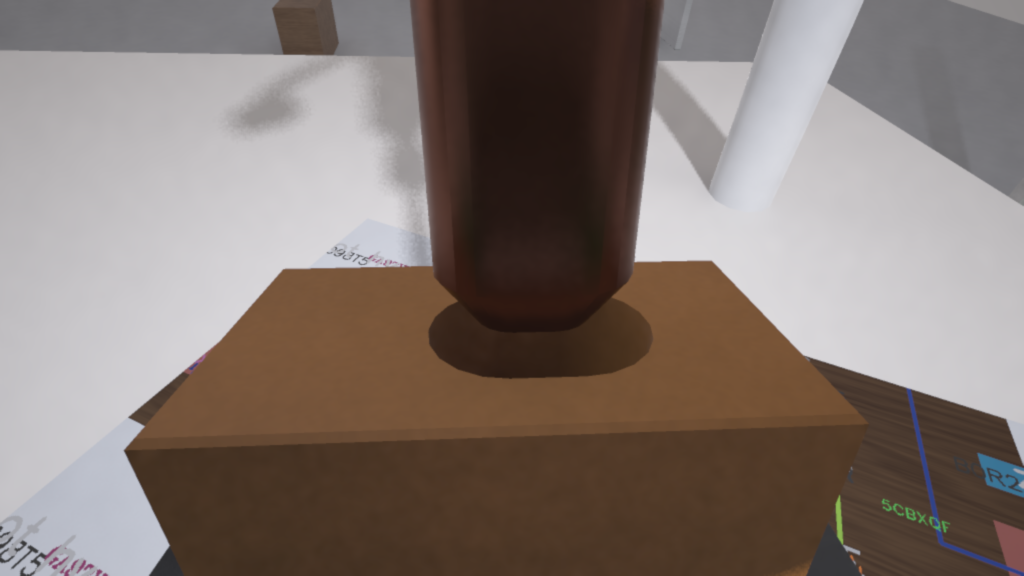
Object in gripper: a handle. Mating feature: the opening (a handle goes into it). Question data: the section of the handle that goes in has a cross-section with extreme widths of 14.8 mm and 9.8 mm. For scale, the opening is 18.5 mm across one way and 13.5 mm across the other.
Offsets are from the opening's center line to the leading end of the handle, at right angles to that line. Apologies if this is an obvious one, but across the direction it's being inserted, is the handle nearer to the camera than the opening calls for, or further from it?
nearer
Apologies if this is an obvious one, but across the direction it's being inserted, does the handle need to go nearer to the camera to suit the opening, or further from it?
further
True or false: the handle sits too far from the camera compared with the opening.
False
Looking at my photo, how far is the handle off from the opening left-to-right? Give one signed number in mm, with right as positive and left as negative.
-0.7 mm
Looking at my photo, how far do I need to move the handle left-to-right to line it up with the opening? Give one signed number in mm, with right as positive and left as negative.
+0.7 mm
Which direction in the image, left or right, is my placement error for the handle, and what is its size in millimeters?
Left, 0.7 mm
